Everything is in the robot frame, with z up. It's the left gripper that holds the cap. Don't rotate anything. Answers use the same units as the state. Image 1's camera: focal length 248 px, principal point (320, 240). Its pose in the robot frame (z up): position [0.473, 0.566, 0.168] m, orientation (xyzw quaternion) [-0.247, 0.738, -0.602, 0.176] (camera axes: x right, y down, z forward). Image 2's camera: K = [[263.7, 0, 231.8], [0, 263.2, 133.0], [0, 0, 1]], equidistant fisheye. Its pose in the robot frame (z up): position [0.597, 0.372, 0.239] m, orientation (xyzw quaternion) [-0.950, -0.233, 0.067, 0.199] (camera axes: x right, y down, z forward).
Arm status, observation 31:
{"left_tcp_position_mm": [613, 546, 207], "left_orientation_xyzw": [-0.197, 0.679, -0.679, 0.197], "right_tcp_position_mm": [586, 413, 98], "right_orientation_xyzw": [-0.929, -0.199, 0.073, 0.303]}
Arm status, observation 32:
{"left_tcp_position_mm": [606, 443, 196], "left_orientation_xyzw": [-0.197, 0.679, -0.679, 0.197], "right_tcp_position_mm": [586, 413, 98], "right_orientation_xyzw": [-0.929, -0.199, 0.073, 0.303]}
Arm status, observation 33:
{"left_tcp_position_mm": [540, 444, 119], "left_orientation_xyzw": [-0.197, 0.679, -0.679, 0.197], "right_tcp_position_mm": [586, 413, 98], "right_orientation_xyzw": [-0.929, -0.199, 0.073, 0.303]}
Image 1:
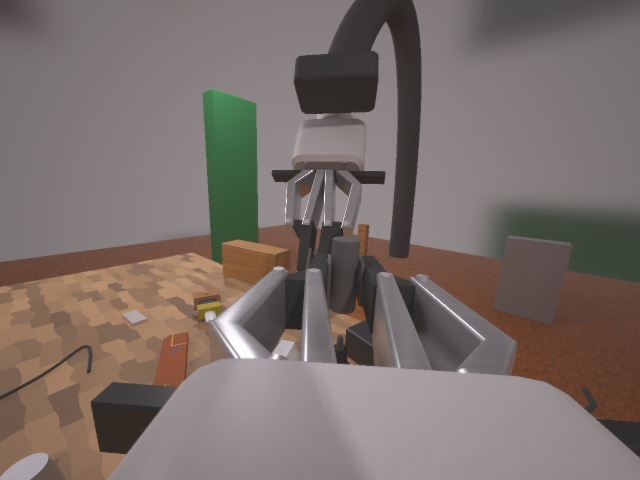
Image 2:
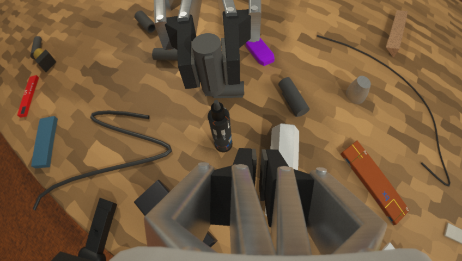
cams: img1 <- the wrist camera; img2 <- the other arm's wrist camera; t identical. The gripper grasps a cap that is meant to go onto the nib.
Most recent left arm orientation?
[-0.197, 0.679, -0.679, 0.197]
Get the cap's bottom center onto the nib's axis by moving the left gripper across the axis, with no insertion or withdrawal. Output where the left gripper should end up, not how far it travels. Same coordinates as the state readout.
[540, 444, 119]
